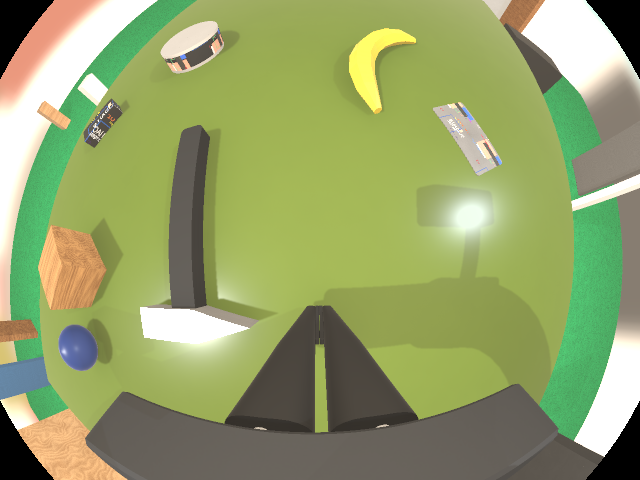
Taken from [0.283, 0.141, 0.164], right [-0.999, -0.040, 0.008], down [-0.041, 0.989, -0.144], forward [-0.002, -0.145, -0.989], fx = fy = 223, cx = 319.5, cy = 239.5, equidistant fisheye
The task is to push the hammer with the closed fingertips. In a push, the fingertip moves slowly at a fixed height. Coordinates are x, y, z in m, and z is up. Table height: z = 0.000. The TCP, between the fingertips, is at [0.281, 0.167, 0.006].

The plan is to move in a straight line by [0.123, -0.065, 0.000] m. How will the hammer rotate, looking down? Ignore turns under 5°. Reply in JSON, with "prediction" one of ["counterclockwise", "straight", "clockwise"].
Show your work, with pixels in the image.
The push goes from [318, 307] to [177, 214].
In the image, it goes mostly left.
The center of mass is at [185, 312]. Projected to the push's height, it's at [189, 311].
The push's line passes above the center of mass.
Pushing left, above the center of mass, turns it counterclockwise.
Answer: {"prediction": "counterclockwise"}
